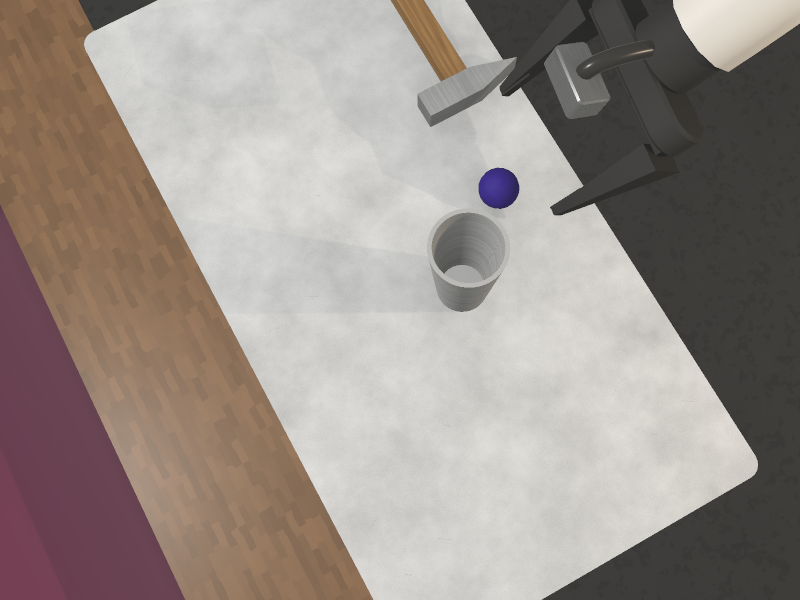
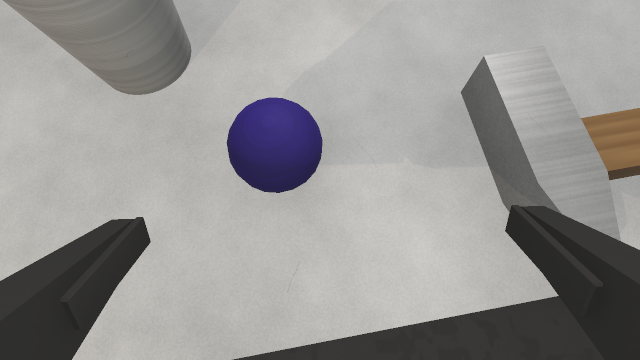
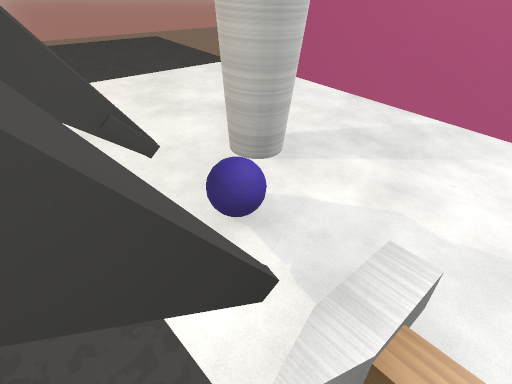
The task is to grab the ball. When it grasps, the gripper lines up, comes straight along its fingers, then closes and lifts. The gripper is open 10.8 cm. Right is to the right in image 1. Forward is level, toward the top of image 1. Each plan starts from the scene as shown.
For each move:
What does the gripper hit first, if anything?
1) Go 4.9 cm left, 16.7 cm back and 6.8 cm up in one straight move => The cup
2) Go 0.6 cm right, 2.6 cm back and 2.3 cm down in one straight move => Nothing
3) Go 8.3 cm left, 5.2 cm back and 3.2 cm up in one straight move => The cup
